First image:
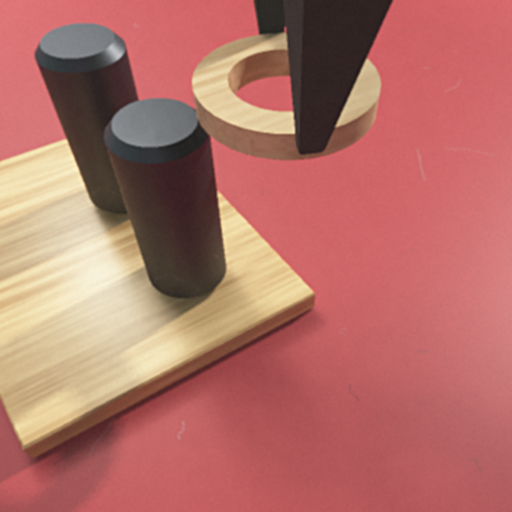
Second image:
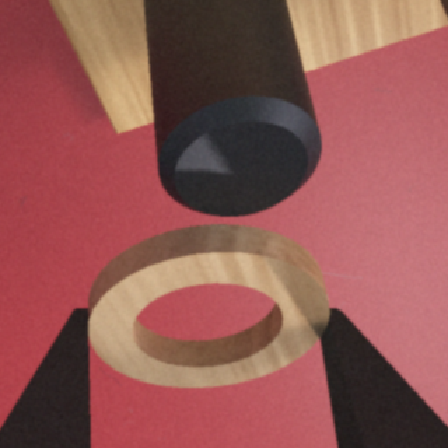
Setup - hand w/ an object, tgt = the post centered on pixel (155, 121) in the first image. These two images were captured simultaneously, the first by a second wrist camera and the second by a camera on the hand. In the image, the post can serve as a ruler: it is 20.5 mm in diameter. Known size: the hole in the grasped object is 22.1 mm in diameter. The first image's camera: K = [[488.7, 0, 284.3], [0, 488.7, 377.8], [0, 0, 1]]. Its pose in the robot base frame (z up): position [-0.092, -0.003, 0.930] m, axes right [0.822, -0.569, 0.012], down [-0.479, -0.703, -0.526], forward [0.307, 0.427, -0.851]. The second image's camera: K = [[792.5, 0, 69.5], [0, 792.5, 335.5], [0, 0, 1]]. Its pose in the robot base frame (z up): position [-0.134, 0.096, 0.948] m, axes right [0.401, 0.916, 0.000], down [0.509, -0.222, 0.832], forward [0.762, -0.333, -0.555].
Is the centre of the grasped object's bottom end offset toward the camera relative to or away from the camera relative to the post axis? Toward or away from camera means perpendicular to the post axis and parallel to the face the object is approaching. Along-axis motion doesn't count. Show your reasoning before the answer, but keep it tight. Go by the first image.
The first image: leading end at (286, 105), post at (155, 121)
The second image: leading end at (203, 300), post at (240, 172)
Let g be the gap along the axis, d the offset away from the first image's camera, and s the offset to the right in the first image
s ≈ 25.6 mm
In the first image it looks -0.4 mm out along the axis: 0.87 g + 0.49 d - 0.07 s = -0.4
In the second image it looks -8.4 mm across the axis (right is positive): 0.94 d - 0.35 s = -8.4
Solving: g = 1.3 mm, d = 0.6 mm
Answer: away
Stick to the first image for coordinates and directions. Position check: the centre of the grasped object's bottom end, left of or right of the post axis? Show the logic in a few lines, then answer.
Leading end at (286, 105), post at (155, 121)
Gap along the axis ≈ 1.1 mm
Pushed straight on, it lands at (286, 111)
Its miss has a component of 131.6 px right
Scale that way ≈ 5.14 px/mm
Offset = 131.6 / 5.14 = 25.6 mm
Answer: right
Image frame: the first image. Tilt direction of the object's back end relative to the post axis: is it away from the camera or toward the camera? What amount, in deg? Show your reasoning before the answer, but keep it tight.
Leading end at (286, 105)
10 mm back along its center line: (287, 50)
If it were straight, that would be at (287, 49)
The difference has a component of 0.1 px toward the camera
At about 2.87 px/mm, that's 0.1 / 2.87 = 0.0 mm
Its back end leans asin(0.0 / 10) = 0° that way
Answer: 0°
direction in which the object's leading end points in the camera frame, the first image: [-0.01, 0.52, 0.85]
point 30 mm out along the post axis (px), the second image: (274, 378)
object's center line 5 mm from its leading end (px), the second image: (206, 327)
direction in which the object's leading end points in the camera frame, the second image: [0.00, -0.83, 0.56]
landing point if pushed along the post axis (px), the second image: (202, 294)
